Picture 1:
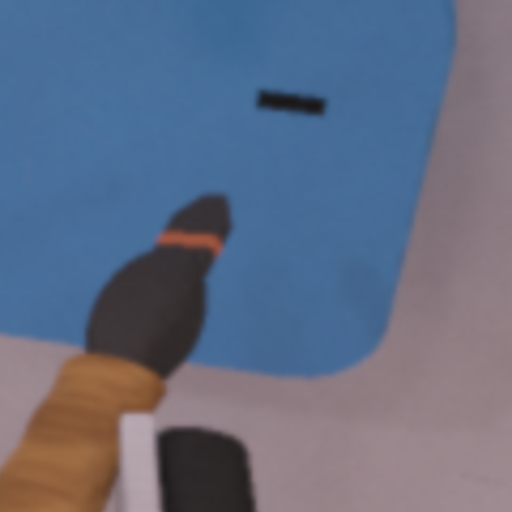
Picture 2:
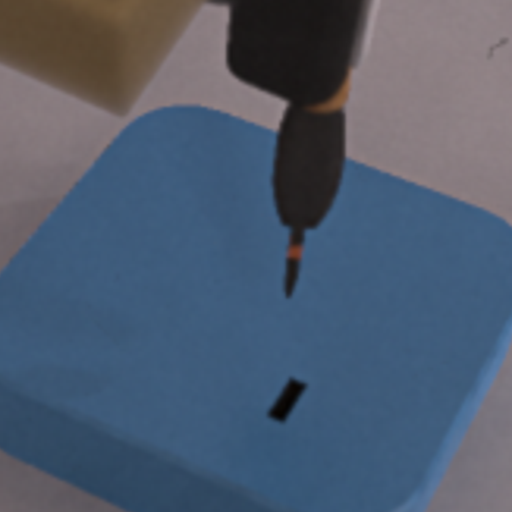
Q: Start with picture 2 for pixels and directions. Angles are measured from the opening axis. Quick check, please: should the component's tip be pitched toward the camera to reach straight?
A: No

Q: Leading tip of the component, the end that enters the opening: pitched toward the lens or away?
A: Toward the lens

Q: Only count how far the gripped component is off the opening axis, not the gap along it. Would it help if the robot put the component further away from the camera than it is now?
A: No

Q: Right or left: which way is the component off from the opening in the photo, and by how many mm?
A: Left, 1.9 mm

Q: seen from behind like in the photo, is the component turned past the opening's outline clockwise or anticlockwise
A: anticlockwise

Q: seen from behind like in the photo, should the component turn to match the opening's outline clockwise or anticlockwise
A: clockwise

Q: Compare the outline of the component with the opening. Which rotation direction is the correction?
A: Clockwise
